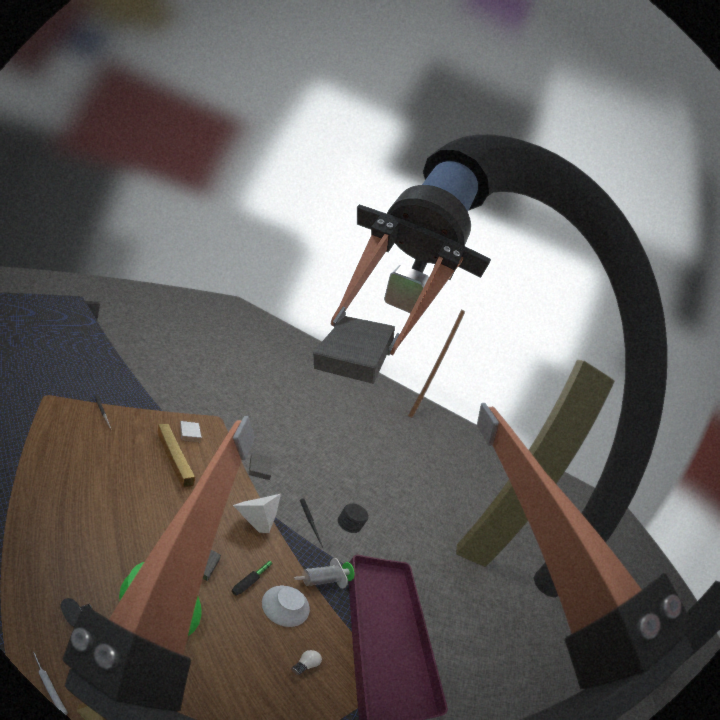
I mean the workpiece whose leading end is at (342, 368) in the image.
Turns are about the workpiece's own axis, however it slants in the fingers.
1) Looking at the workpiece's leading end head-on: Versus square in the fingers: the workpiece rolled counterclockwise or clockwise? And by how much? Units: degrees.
13° counterclockwise
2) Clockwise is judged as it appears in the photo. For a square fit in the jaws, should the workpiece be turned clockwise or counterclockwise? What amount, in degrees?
13° clockwise
